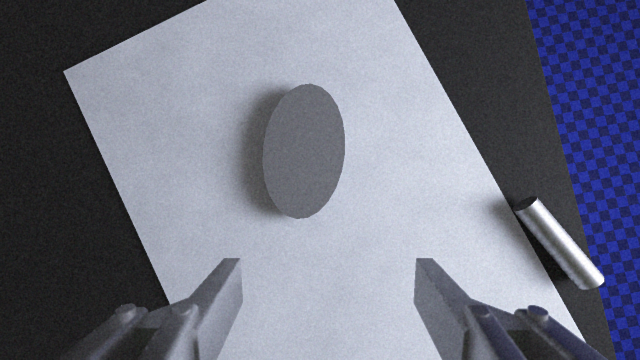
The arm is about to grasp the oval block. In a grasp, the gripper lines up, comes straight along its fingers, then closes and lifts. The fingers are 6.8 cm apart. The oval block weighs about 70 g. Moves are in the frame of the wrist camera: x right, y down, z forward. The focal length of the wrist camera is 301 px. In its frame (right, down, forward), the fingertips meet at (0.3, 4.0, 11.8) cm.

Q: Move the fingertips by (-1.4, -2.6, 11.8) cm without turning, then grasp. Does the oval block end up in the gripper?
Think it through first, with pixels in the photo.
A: Open fingertips: (263, 197) and (349, 196)
Their height above the table: 1.0 cm
Way in: clear.
The fingers overlap it by 0.7 cm from their tips.
Width at the pads: 5.3 cm
Once gripped, the pads press on it about 25° from head-on.
Weight: about 70 g
Center of mass: (304, 151)
The pads can hold that.
Answer: Yes.

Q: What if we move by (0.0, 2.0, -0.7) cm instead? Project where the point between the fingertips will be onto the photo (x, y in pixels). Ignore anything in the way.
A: (328, 341)
